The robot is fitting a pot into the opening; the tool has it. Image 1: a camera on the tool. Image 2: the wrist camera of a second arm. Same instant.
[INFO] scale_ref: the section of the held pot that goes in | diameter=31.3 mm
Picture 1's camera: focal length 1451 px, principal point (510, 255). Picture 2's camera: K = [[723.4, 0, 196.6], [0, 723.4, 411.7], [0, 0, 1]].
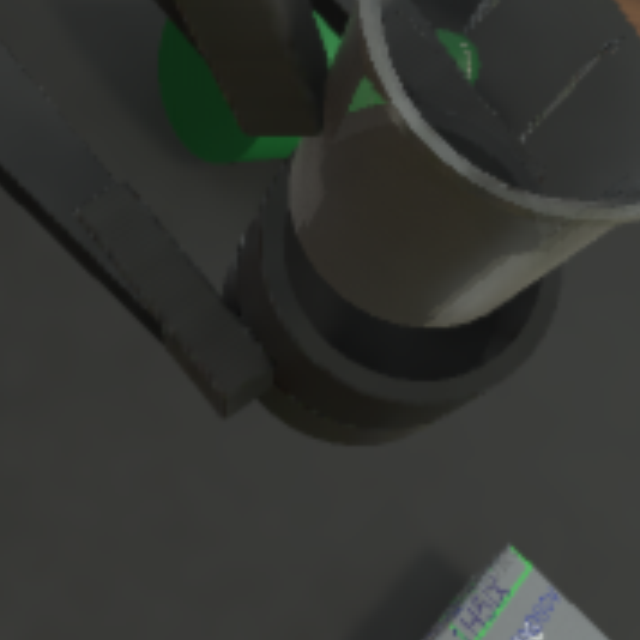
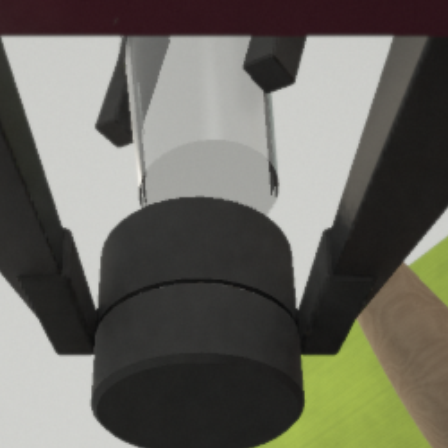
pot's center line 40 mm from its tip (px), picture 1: (538, 53)
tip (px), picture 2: (208, 194)
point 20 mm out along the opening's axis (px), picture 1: (460, 203)
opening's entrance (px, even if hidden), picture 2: (196, 264)
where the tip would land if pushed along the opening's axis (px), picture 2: (210, 254)
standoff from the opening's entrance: 17.0 mm
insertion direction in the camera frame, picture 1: [-0.32, 0.27, 0.91]
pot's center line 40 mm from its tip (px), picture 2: (197, 70)
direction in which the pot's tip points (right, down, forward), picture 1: [-0.34, 0.32, 0.89]
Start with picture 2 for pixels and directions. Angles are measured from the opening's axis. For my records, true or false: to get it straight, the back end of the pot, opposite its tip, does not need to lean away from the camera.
False
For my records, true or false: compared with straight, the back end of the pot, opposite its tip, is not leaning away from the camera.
True
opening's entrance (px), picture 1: (416, 249)
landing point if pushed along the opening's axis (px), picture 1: (385, 241)
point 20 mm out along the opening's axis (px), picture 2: (196, 195)
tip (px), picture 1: (419, 201)
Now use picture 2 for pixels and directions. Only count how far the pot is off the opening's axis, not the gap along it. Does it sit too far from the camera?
No.
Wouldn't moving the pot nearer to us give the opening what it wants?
No
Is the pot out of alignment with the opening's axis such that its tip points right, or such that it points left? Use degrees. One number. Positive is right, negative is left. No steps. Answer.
+3.0
